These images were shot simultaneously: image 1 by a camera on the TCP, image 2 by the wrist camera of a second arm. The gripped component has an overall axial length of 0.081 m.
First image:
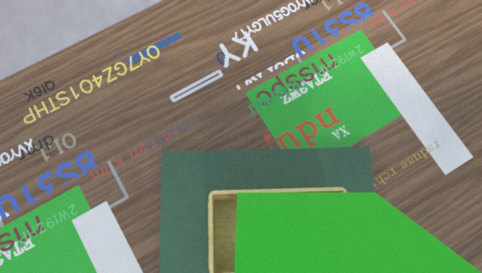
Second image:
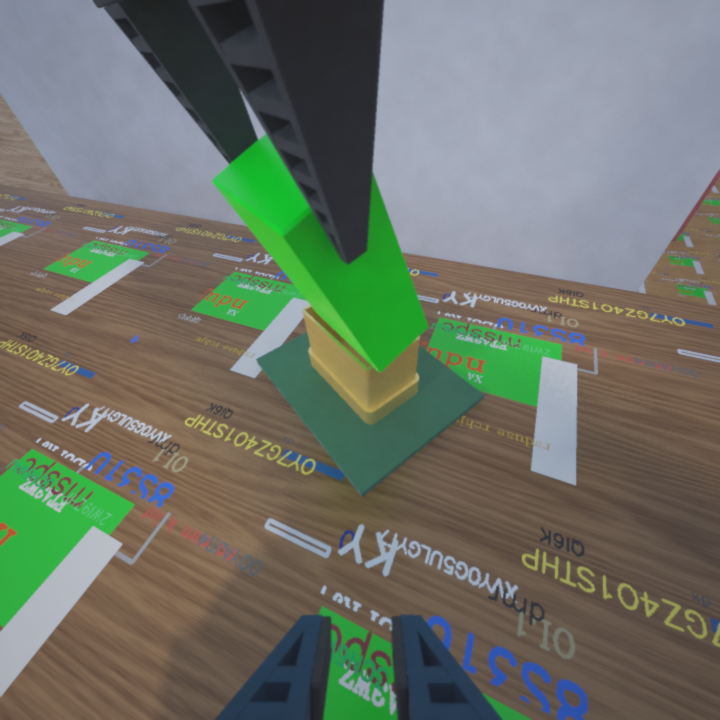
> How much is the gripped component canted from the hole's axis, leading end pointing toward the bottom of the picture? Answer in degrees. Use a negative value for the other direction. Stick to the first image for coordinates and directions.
-21
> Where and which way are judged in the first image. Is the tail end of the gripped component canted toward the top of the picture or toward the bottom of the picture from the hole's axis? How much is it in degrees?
21 degrees down
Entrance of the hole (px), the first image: [280, 230]
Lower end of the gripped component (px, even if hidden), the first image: [305, 228]
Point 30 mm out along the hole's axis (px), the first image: [290, 227]
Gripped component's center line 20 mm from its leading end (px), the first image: [314, 247]
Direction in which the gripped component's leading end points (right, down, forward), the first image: [0.00, -0.11, 0.99]
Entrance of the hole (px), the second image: [357, 322]
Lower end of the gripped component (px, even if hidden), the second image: [368, 320]
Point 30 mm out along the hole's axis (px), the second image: [353, 272]
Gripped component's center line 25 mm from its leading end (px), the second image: [349, 288]
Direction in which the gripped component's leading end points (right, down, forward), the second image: [0.36, 0.47, 0.81]
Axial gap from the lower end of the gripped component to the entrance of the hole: 7.0 mm
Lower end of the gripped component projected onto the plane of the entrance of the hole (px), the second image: [369, 331]
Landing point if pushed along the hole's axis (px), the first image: [302, 229]
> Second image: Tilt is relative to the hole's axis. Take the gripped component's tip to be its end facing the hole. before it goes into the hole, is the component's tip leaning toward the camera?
no
